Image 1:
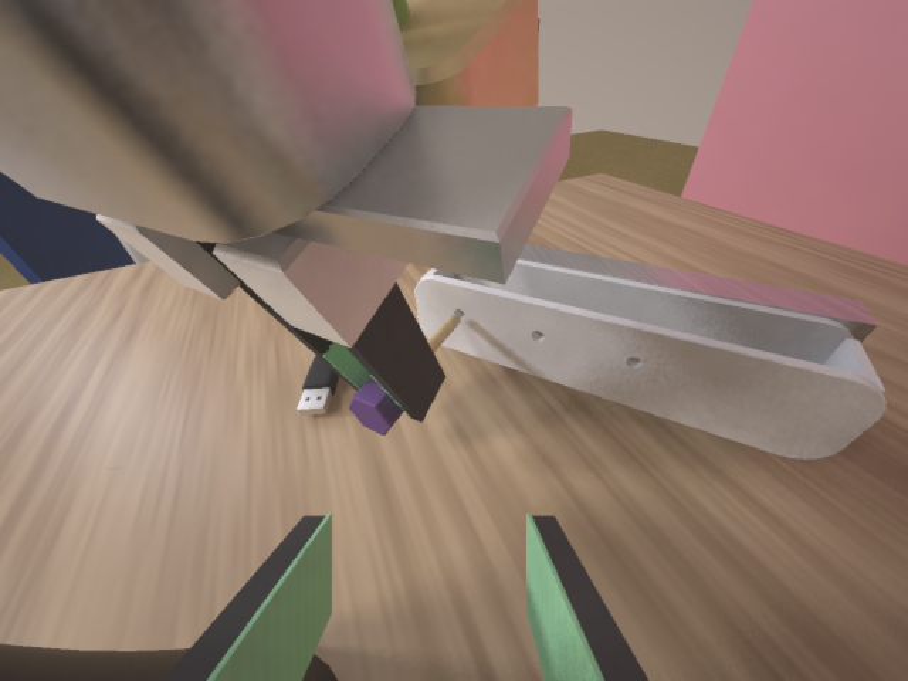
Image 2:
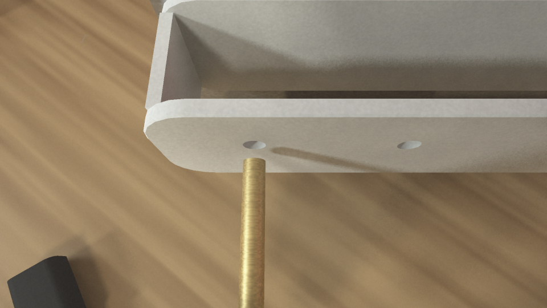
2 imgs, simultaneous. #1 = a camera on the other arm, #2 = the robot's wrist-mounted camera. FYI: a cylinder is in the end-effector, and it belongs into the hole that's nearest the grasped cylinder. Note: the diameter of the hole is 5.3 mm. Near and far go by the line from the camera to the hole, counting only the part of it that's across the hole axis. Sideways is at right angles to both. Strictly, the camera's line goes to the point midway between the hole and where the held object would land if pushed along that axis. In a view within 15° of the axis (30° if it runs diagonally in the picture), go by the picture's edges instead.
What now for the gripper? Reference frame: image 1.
It's lined up and straight, so push it straight in.

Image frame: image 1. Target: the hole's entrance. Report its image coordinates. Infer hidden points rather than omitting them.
(459, 314)

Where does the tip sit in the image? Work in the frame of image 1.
(455, 319)

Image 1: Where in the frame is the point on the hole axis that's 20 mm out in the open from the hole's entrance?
(436, 340)

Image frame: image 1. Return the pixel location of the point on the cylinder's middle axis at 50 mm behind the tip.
(384, 399)

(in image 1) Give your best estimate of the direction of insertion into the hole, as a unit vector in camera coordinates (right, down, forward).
[0.48, -0.58, 0.66]

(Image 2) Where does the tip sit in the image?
(254, 161)

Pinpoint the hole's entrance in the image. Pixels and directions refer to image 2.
(254, 145)

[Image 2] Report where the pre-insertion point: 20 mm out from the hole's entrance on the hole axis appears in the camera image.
(252, 235)

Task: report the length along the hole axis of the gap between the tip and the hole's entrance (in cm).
0.4 cm

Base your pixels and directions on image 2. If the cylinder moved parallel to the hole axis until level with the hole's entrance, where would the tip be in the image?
(254, 145)

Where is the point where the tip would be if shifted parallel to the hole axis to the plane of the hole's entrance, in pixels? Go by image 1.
(459, 314)
